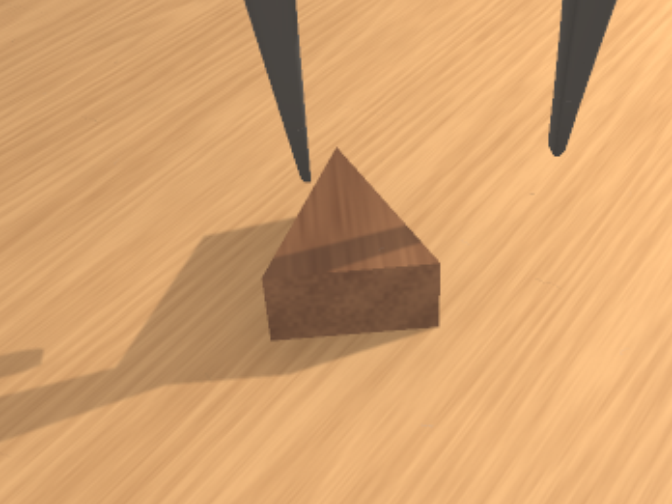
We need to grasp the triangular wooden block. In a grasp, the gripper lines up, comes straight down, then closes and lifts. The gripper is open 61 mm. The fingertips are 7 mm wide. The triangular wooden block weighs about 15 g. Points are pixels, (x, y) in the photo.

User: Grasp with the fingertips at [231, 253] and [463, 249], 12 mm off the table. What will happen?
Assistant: It's held firmly, and lifts cleanly.
